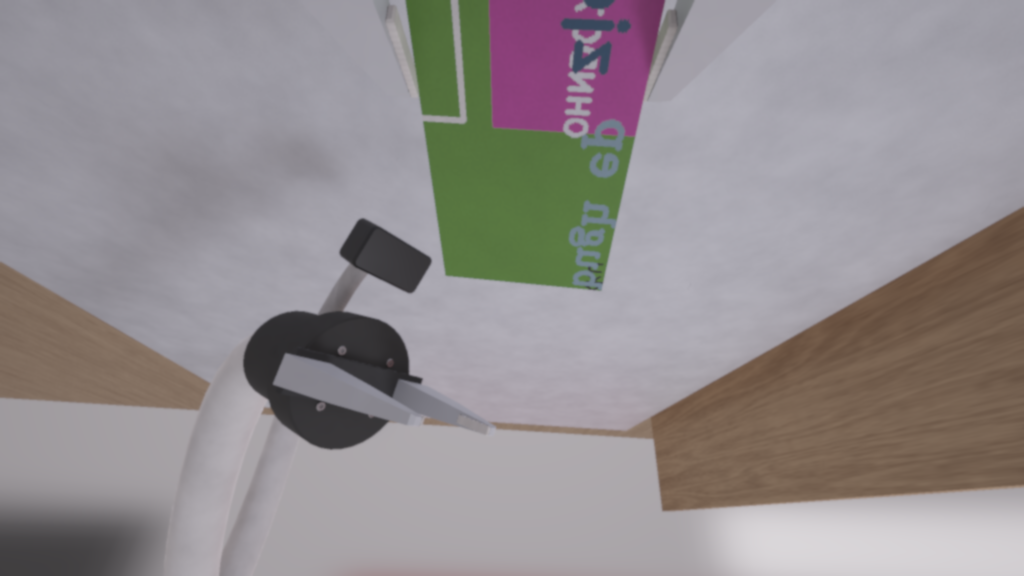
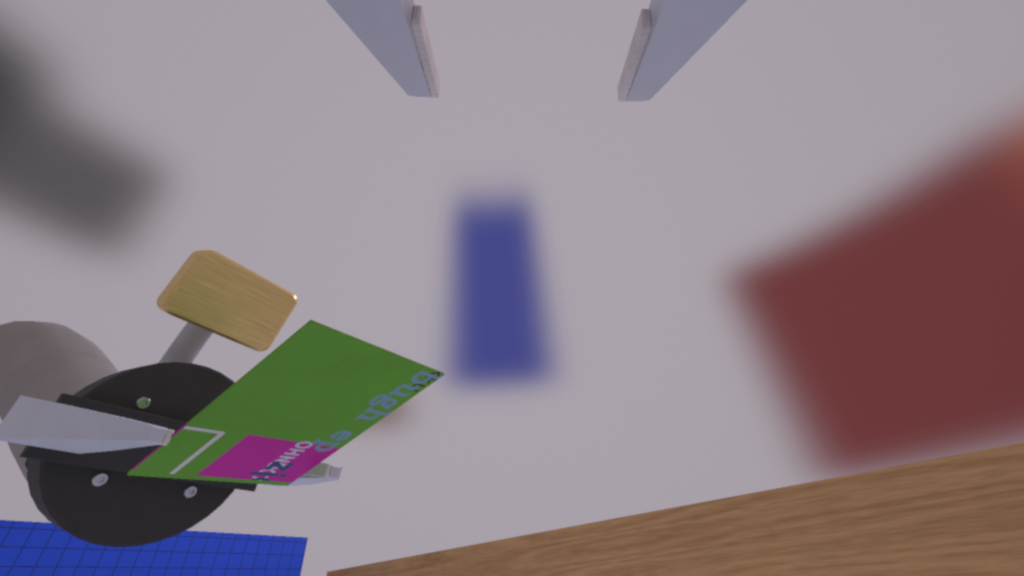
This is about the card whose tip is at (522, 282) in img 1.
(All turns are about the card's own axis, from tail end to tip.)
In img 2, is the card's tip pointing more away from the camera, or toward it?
toward

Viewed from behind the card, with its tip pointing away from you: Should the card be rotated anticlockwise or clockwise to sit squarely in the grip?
anticlockwise
